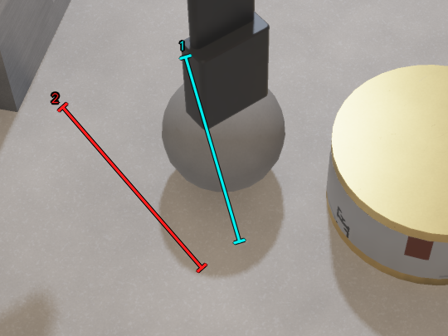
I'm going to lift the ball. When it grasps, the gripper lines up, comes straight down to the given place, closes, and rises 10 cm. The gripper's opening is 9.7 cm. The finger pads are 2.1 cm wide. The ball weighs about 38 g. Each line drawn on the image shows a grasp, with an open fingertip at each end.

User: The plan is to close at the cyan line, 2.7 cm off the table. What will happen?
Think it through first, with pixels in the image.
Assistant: Open fingertips: (185, 56) and (239, 241)
Way in: clear.
The fingers overlap it by 2.2 cm from their tips.
Width at the pads: 4.9 cm
Once gripped, the pads press on it about 10° from head-on.
Weight: about 38 g
Center of mass: (223, 130), 0.7 cm horizontally from the middle of where it's gripped
The pads can hold that.
Answer: It's held firmly, and lifts cleanly.
